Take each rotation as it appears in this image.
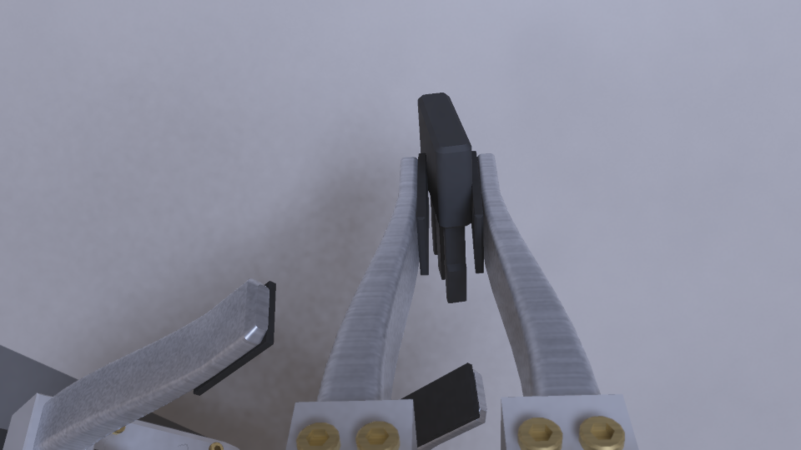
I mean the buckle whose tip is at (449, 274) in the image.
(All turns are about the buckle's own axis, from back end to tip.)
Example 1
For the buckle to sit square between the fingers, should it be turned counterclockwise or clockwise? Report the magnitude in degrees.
9° clockwise
